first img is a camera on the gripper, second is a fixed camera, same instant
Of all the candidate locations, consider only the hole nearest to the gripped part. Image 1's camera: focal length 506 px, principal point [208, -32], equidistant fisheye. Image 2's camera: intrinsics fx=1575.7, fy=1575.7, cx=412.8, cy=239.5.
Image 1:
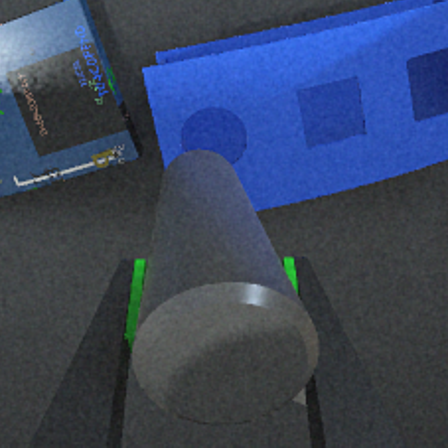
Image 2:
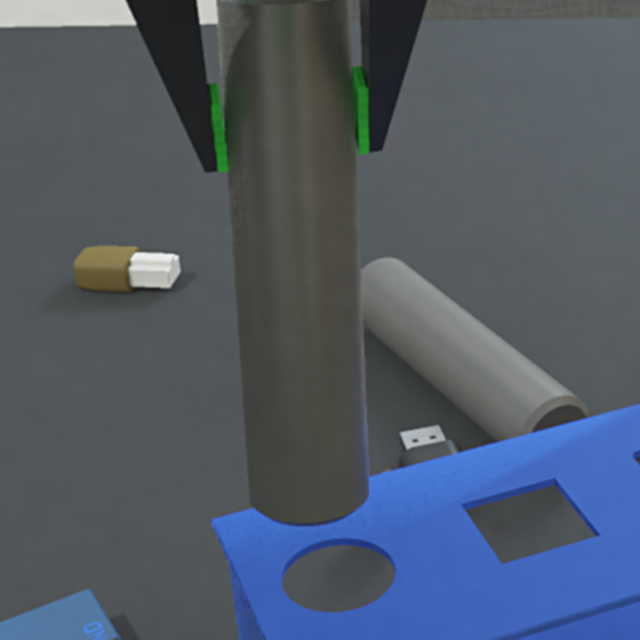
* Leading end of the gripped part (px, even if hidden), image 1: [199, 184]
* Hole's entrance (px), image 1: [213, 139]
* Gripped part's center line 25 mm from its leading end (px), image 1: [202, 205]
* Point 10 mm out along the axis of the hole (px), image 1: [213, 147]
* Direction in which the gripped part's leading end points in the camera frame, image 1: [-0.05, 0.19, 0.98]
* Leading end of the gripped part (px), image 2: [310, 502]
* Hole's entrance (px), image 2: [338, 574]
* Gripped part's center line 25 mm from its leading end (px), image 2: [304, 390]
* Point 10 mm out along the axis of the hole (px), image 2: [334, 537]
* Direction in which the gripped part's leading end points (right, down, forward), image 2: [0.03, 0.95, 0.31]
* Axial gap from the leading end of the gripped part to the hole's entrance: 25.9 mm
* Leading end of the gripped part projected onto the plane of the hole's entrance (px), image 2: [320, 601]
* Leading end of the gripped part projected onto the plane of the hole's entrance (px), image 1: [201, 159]
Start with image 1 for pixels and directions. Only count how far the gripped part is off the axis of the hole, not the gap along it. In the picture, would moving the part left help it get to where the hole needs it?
No
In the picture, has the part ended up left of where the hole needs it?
Yes
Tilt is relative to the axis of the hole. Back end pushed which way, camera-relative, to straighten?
Away from the camera.
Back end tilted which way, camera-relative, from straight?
Toward the camera.
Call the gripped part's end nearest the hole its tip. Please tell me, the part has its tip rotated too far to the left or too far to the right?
Too far to the left.
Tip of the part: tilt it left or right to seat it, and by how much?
Right by 3.0°
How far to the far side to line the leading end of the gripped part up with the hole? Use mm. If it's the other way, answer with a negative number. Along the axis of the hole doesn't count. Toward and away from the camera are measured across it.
-8.1
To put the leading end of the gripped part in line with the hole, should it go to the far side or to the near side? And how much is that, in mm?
8.1 mm to the near side
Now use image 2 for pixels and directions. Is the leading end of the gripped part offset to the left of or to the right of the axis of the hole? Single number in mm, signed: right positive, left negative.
-4.4
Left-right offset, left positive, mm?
4.4 mm
